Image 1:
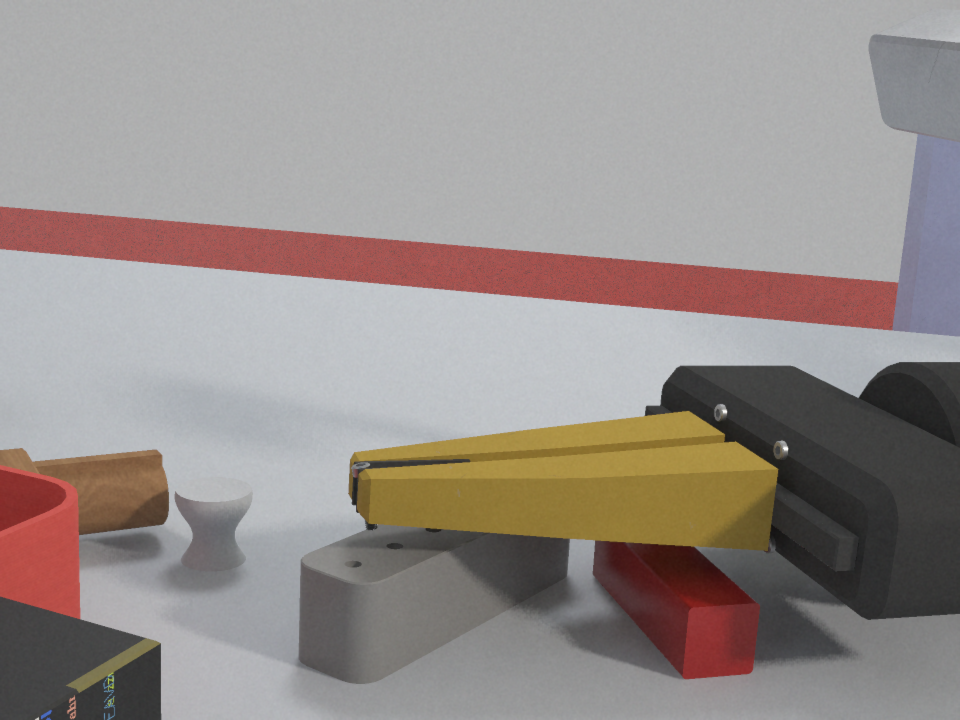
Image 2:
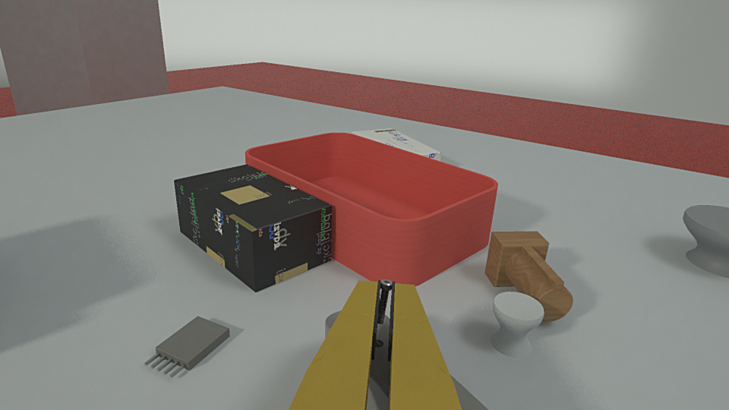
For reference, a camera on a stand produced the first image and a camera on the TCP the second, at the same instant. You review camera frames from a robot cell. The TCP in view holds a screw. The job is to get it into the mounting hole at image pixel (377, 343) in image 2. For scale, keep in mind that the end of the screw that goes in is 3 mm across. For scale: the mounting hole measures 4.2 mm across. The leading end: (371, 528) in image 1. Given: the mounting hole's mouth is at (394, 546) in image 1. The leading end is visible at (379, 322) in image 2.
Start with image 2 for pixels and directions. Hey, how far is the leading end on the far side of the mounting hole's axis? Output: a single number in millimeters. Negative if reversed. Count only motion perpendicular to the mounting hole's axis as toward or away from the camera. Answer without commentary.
+6
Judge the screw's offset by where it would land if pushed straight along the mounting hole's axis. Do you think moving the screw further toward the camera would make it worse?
No
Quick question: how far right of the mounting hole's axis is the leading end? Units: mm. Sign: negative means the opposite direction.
0
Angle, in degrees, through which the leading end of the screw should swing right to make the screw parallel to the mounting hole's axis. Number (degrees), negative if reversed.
+5.7
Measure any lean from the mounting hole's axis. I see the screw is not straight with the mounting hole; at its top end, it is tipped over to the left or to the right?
It is tipped to the right.
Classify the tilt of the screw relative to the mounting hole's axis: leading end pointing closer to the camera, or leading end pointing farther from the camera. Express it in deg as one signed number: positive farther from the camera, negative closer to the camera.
-10.5
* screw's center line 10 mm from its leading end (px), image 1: (365, 490)
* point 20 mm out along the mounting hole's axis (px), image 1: (397, 469)
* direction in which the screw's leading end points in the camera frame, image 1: [0.15, 0.97, 0.19]
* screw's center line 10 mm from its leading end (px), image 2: (383, 298)
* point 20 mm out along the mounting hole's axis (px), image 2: (380, 298)
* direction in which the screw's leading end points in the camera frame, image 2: [-0.15, 0.96, 0.22]
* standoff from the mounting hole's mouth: 5 mm
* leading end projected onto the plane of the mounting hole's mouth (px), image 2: (378, 332)
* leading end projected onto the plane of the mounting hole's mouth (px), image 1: (371, 547)
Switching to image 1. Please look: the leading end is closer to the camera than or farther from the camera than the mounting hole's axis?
closer
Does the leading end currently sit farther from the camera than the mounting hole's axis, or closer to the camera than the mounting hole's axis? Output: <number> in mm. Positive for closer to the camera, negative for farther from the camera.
+1
